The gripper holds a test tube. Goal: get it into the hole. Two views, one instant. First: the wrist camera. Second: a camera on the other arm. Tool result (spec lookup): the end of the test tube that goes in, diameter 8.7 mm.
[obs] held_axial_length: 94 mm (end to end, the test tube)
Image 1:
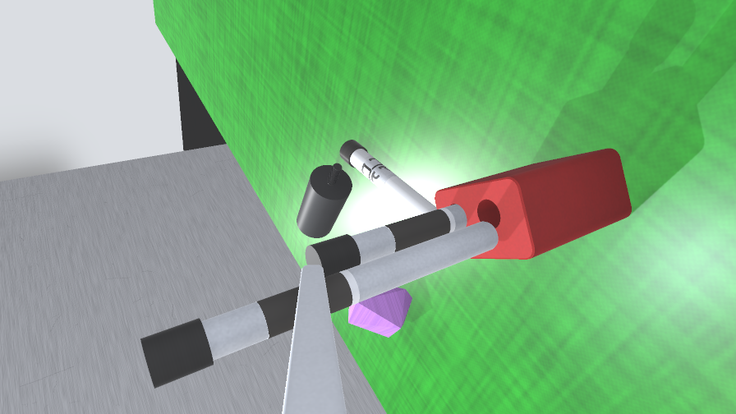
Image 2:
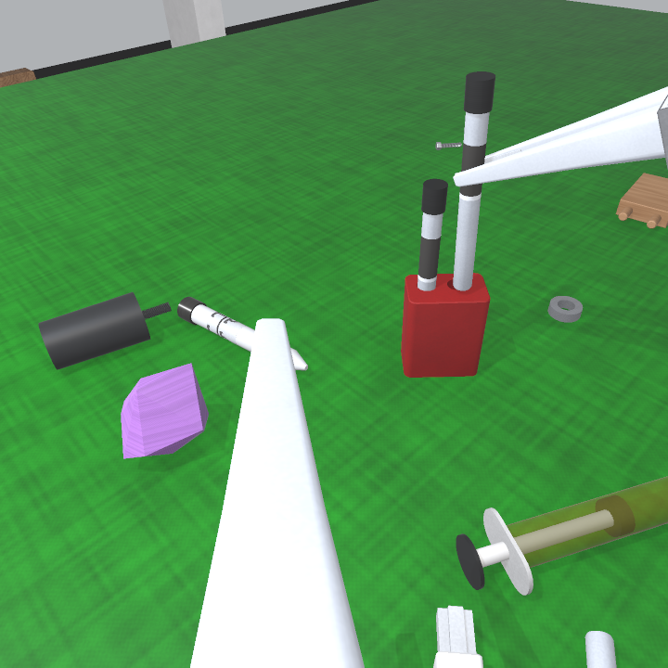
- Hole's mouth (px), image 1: [488, 214]
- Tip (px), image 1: [488, 234]
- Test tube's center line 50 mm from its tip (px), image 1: [338, 291]
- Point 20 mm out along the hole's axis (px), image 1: [437, 231]
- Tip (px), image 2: [462, 285]
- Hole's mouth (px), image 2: [456, 284]
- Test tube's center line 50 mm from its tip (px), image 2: [470, 188]
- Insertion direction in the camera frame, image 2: [0.03, 0.76, 0.64]
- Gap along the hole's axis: 3 mm
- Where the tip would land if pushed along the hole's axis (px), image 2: [461, 291]
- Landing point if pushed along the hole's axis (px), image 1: [495, 232]
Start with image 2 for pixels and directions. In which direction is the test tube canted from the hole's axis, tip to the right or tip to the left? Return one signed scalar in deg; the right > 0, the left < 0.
2
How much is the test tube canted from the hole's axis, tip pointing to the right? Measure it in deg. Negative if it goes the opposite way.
2
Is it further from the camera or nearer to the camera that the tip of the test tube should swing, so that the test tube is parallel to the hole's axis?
Nearer
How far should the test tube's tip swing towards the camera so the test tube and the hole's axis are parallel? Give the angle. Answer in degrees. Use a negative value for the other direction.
2
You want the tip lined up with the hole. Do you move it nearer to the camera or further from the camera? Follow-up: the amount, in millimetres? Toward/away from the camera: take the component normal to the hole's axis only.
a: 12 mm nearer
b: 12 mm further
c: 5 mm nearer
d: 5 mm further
d
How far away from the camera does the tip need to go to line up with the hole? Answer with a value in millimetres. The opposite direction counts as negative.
5
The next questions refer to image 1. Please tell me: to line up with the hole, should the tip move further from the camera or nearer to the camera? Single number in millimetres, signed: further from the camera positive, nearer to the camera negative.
0
